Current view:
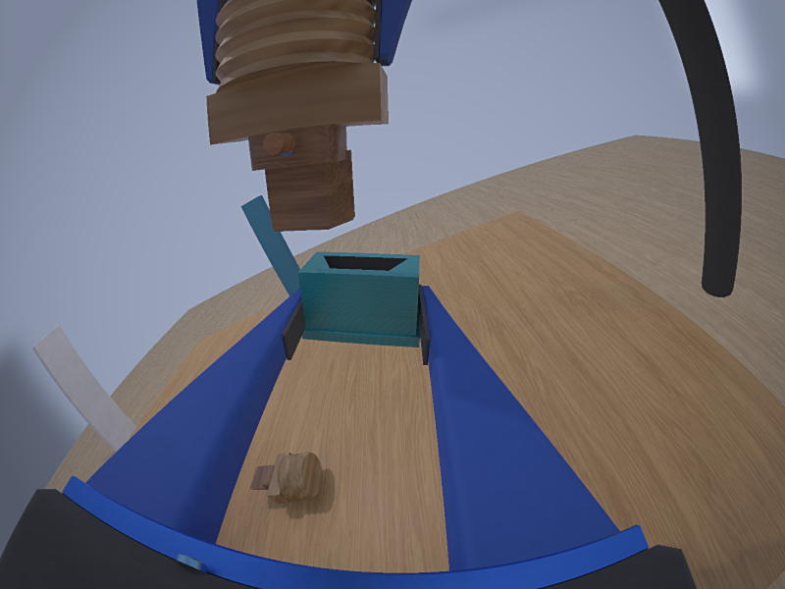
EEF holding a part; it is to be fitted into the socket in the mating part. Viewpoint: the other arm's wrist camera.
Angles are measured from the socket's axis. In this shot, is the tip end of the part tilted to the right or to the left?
It's tilted to the right.
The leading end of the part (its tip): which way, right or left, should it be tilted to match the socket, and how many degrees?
Left, 2.2°
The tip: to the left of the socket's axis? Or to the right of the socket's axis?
left
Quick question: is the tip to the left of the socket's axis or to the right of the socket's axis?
left
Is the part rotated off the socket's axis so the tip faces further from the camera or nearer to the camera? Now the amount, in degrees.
further, 0.4°
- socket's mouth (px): (361, 262)
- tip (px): (306, 225)
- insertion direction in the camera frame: [-0.01, 0.89, 0.46]
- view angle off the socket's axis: 68.5°
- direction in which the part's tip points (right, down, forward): [0.03, 0.88, 0.47]
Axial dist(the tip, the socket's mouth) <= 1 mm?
no
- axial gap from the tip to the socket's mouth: 15 mm
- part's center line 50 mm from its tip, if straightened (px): (301, 82)
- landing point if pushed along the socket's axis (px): (309, 264)
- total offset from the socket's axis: 19 mm
